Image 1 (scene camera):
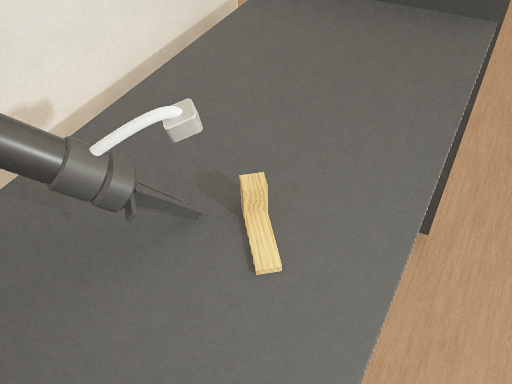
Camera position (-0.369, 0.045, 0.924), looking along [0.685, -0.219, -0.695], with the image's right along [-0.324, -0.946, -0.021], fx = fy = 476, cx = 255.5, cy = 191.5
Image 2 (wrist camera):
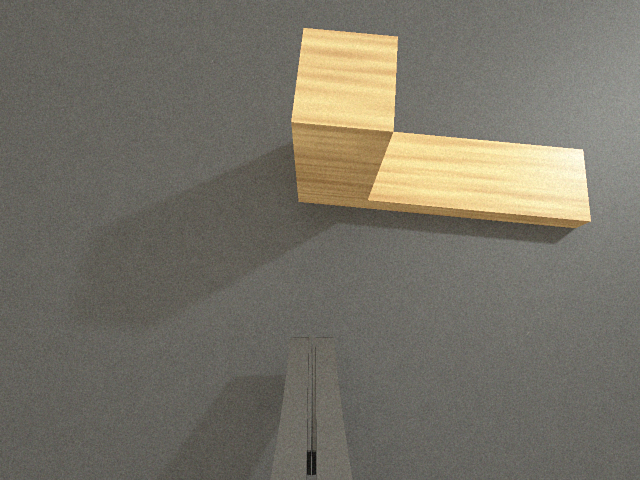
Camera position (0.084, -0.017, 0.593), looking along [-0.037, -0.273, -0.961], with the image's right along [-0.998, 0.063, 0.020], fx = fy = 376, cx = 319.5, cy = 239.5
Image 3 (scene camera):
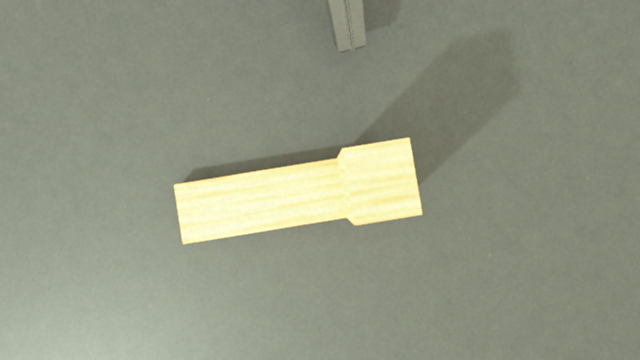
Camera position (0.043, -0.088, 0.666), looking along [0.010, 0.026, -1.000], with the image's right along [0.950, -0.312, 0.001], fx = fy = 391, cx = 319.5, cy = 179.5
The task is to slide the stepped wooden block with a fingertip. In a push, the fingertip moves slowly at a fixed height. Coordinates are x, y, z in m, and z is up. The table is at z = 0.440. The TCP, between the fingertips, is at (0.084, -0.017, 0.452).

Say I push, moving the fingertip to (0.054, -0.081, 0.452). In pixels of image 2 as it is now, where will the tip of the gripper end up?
(376, 180)

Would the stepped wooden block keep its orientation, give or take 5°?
Yes.
